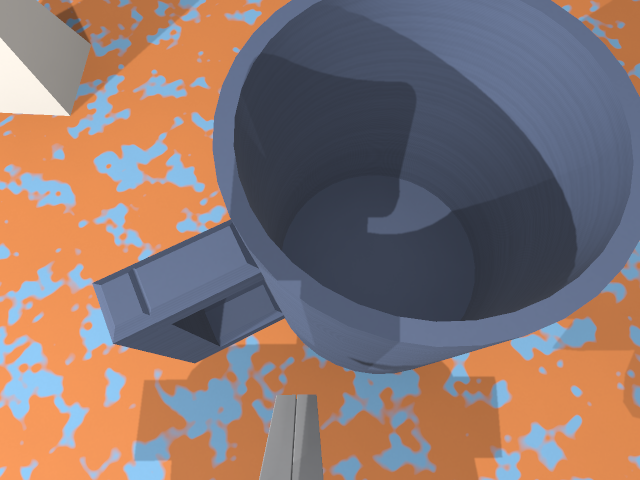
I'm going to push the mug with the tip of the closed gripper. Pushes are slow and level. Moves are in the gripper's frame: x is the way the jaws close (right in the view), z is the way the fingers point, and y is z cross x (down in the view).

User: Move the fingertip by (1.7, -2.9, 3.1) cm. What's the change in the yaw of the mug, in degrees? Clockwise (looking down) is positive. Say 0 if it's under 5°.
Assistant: 0
